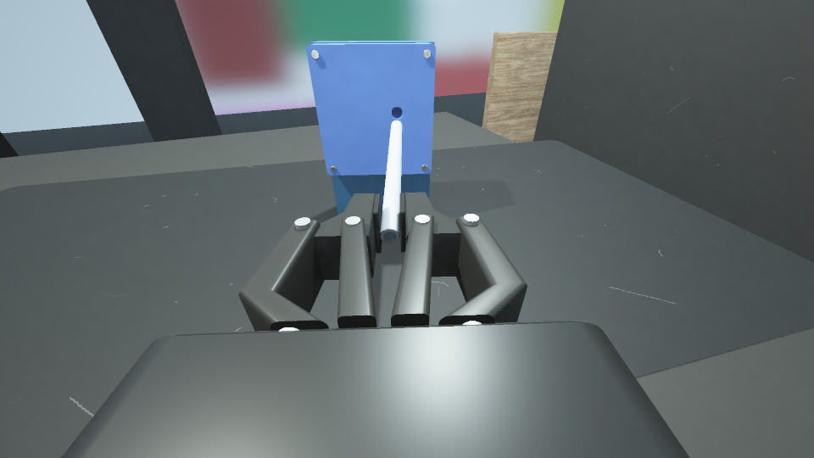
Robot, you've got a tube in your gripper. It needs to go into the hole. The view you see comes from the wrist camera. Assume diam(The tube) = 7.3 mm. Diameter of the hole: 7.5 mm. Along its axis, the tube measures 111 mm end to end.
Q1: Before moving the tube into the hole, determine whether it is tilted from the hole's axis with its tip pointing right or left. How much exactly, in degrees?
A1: right, 1.3°

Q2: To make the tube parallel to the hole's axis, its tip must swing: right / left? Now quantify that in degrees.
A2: left, 1.3°

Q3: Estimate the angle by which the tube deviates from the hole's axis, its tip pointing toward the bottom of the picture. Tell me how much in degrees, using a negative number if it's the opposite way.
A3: -4.9

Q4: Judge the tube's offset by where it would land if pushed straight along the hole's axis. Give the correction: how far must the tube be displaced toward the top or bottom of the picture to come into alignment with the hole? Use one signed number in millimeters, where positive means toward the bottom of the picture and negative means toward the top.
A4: -4 mm

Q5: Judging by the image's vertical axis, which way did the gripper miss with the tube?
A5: Down

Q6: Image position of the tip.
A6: (396, 125)

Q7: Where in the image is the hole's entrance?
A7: (397, 113)

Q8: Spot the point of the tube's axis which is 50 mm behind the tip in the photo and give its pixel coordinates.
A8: (394, 160)

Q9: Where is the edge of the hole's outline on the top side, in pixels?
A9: (396, 107)

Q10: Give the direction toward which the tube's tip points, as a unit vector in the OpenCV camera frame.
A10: [-0.02, -0.62, 0.79]

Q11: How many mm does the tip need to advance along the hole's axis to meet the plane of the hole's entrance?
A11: Unclear when looking along the axis: about 12 to 35 mm. A side view would settle it.

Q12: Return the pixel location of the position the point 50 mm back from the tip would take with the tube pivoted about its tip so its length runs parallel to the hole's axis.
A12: (396, 152)

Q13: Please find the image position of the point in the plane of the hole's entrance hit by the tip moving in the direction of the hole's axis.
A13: (396, 118)

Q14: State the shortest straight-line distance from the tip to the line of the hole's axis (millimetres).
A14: 4 mm
